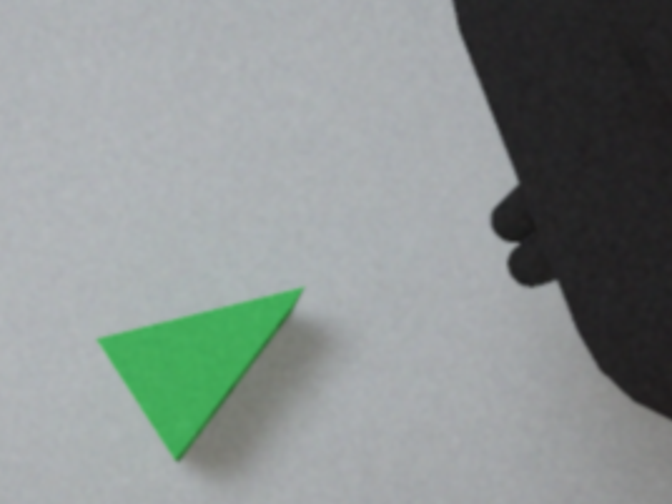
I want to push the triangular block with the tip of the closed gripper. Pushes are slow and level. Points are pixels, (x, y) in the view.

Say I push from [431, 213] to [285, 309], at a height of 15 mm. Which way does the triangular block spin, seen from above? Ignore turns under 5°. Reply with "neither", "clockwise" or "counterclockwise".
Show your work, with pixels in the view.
In the view, it goes mostly left.
The center of mass is at [193, 369].
The push's line passes through the center of mass.
Pushing left, through the center of mass, slides it with almost no turn.
Answer: neither
